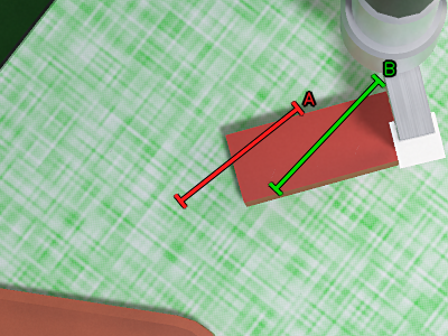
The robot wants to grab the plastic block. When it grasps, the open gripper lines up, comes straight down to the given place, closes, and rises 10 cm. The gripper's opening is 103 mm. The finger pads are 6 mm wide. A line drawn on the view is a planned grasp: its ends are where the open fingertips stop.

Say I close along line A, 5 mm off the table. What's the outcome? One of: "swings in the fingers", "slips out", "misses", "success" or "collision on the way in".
slips out
